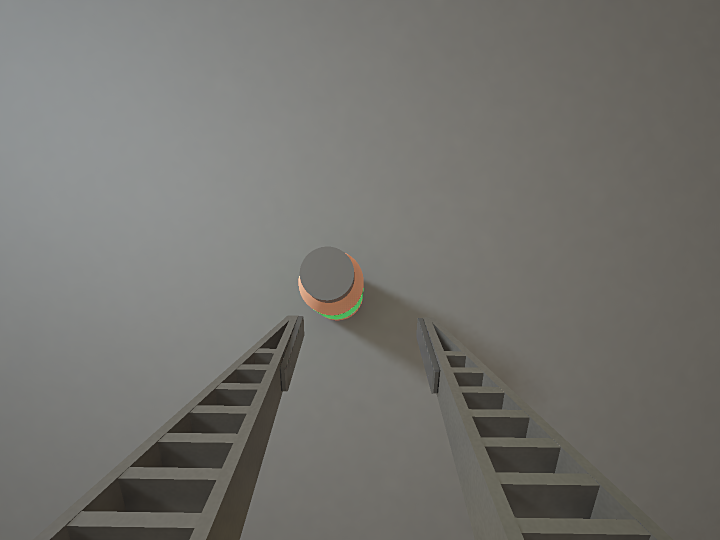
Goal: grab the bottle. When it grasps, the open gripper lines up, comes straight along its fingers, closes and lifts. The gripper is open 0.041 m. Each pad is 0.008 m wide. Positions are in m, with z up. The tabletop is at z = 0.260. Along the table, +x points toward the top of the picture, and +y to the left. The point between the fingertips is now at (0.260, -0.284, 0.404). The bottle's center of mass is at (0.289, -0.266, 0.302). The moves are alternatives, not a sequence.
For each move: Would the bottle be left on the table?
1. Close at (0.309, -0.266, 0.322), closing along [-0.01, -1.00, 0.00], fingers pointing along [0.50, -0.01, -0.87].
No.
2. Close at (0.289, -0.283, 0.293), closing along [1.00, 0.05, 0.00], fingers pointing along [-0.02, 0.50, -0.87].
Yes.
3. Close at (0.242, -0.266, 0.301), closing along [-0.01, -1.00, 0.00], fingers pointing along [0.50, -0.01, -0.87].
Yes.
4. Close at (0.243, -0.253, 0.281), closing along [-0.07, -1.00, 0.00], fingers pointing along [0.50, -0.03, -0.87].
Yes.
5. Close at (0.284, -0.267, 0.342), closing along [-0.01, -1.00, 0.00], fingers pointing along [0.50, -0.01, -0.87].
No.
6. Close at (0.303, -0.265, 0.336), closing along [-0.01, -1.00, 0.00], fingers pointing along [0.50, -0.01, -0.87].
No.
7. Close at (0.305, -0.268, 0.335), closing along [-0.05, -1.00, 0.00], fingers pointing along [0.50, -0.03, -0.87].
No.
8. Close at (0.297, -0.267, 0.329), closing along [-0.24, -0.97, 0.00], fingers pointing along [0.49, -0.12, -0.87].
No.
